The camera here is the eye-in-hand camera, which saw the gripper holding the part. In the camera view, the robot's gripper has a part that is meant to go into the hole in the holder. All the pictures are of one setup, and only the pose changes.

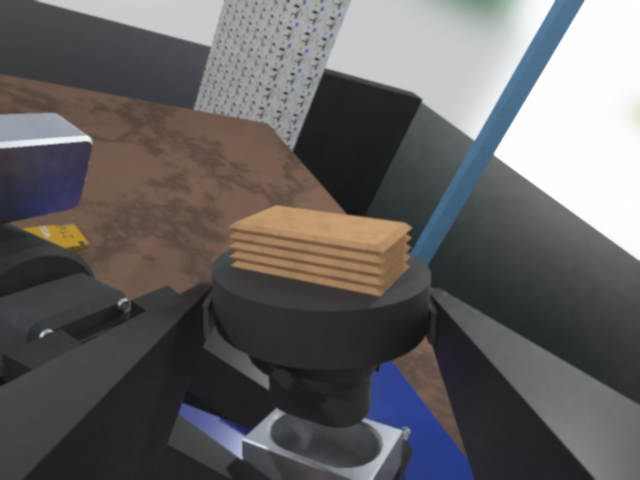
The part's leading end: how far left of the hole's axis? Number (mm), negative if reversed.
1.7

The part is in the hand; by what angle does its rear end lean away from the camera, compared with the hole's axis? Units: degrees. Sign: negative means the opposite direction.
-3

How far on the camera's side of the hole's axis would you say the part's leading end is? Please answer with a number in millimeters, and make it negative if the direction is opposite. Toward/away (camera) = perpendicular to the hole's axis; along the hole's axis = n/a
2.5
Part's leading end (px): [319, 402]

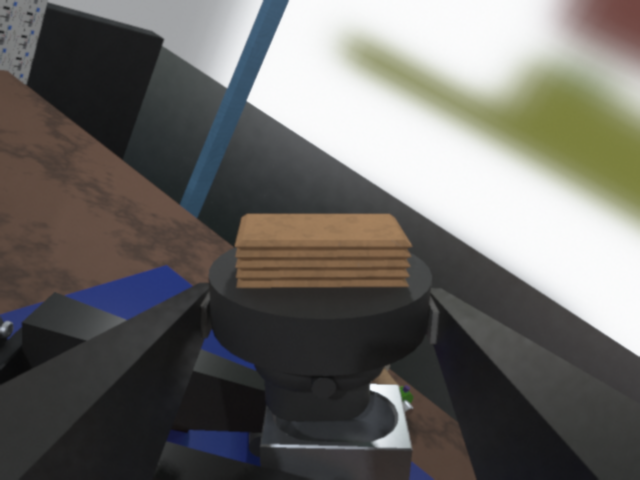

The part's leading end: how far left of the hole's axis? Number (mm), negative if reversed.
5.3

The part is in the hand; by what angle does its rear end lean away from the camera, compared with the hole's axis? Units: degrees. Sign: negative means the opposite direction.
0

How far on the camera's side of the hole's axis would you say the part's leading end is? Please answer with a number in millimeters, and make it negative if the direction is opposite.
-3.4
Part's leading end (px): [317, 401]

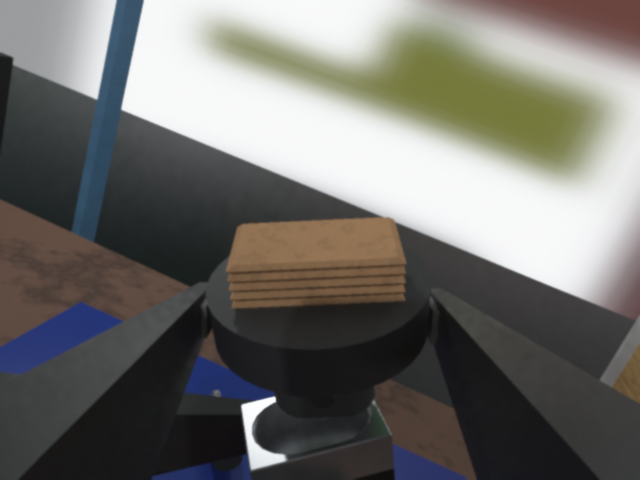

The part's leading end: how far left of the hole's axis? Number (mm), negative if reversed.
-4.9

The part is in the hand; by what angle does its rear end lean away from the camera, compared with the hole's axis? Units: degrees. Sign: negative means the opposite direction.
-8

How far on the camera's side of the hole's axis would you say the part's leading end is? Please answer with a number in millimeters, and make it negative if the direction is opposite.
-4.5
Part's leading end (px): [325, 394]

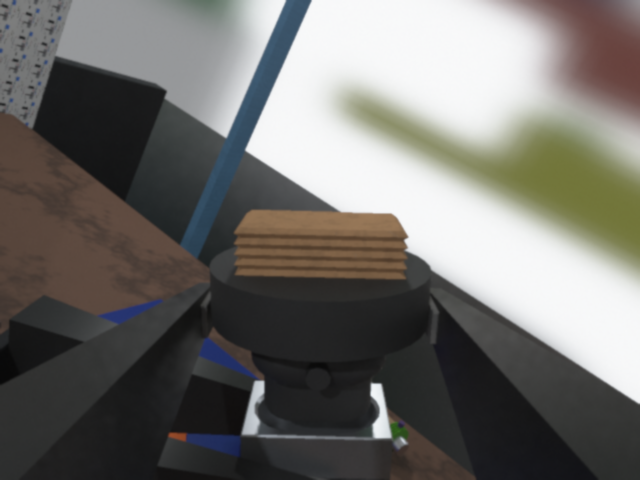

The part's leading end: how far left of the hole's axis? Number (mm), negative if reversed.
0.0

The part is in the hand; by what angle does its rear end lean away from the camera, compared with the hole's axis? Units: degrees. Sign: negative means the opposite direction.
0

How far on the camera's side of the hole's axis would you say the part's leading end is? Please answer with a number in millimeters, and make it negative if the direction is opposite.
0.0
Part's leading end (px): [317, 403]

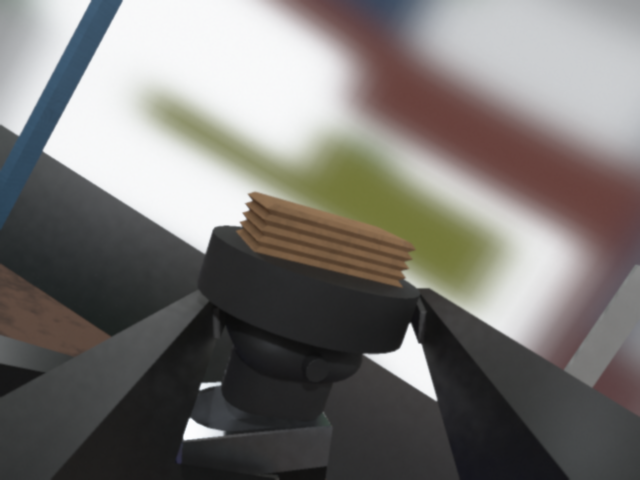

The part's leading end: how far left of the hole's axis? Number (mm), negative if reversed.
-5.9

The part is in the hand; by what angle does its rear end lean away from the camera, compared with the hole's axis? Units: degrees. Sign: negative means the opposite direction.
4

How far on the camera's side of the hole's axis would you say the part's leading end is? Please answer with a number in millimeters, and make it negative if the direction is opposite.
2.8
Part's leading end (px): [272, 401]
